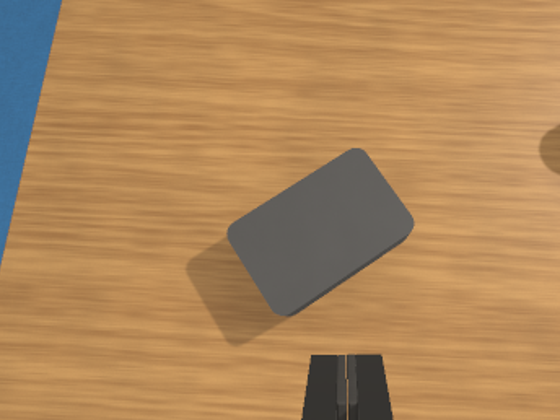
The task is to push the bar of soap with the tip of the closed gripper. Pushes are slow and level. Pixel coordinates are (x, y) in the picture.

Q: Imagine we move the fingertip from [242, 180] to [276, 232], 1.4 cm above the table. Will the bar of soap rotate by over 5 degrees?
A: Yes
